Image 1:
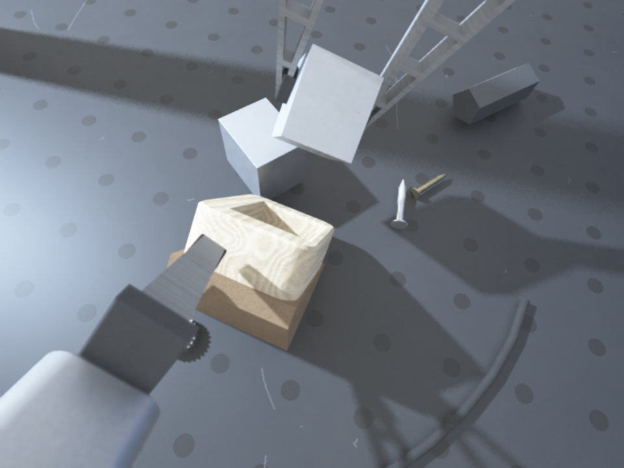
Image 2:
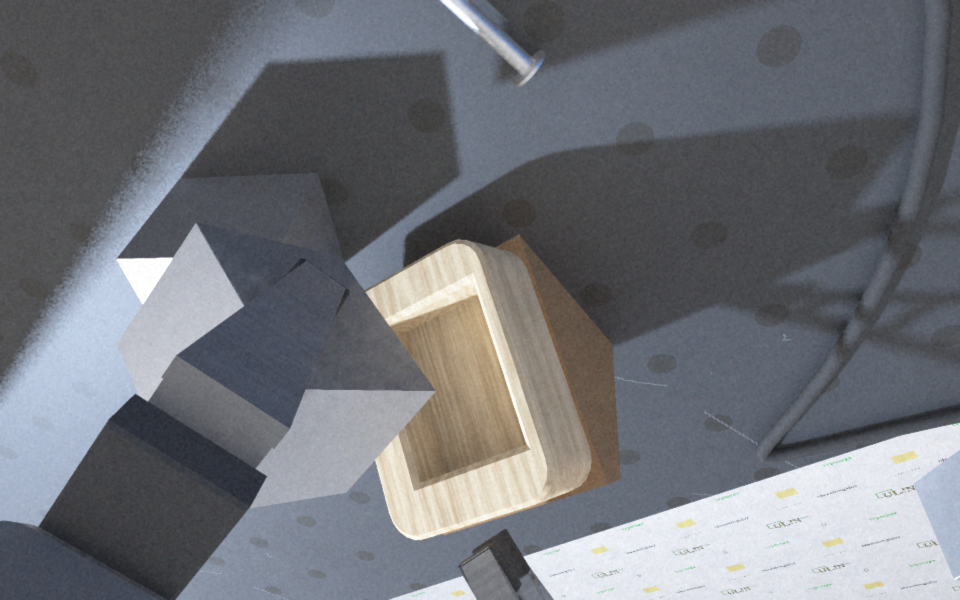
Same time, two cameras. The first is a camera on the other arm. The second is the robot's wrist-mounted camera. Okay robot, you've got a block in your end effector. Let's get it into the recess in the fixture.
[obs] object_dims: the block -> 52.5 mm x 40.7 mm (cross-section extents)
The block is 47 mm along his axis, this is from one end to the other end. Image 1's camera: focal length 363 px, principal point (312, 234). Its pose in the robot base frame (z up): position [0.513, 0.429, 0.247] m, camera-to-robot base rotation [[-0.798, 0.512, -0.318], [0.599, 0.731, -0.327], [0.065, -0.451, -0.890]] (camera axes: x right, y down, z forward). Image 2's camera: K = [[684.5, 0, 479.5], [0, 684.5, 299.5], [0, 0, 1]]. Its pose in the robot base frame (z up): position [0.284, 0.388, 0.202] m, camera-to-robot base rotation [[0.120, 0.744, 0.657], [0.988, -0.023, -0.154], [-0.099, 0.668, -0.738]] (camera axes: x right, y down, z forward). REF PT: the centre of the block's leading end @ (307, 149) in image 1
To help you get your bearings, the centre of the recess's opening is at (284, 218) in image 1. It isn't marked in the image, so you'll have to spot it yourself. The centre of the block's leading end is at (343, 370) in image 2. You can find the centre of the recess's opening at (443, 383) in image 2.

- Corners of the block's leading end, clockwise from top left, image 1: (271, 136), (280, 136), (351, 163), (327, 158)
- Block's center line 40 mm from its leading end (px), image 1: (331, 82)
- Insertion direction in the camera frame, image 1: [-0.34, 0.92, 0.21]
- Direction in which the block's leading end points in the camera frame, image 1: [-0.35, 0.92, 0.17]
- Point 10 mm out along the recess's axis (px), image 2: (425, 384)
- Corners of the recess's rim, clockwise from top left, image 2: (374, 330), (470, 280), (523, 445), (416, 483)
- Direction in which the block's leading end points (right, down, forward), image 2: [0.55, 0.12, 0.83]
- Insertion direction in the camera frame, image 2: [0.53, 0.08, 0.84]
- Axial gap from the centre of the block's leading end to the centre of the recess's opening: 43.5 mm
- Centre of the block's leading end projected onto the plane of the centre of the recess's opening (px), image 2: (434, 369)
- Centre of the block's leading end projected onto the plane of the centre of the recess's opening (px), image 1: (283, 216)
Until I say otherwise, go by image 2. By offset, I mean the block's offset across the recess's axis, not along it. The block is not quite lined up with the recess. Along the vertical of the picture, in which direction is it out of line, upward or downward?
Upward
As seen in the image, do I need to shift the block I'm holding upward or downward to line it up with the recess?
downward
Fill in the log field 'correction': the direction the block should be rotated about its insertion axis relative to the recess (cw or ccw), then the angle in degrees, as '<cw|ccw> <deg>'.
cw 23
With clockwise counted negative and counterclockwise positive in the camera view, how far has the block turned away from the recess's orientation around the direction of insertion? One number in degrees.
+23°
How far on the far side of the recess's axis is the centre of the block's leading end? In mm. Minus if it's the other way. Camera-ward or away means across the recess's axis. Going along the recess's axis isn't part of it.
3.4
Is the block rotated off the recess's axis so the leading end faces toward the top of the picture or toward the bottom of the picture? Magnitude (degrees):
Down, 3°
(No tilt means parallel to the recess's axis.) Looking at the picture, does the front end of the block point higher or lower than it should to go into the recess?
lower
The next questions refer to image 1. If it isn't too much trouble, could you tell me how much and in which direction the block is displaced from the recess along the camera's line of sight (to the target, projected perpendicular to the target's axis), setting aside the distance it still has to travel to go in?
5.8 mm away from the camera
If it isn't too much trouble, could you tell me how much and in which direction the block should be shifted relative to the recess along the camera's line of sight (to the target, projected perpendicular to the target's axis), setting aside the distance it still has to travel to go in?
5.8 mm toward the camera
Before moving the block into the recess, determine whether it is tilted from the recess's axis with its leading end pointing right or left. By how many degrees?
Left, 1°
